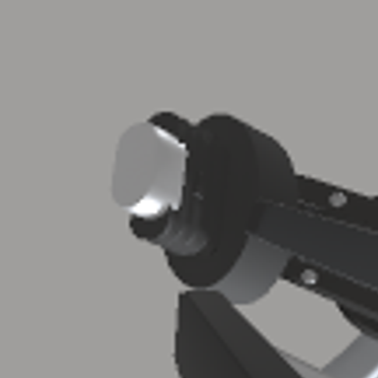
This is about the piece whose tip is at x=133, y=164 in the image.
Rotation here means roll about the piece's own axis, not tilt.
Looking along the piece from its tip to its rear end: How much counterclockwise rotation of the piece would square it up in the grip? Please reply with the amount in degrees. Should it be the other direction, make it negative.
-18
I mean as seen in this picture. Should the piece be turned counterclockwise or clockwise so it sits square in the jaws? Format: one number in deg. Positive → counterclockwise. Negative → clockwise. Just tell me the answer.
-18
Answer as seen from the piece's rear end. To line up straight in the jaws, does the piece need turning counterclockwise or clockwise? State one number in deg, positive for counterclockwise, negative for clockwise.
+18
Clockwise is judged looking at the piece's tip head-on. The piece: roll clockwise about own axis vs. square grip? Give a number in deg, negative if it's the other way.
-18
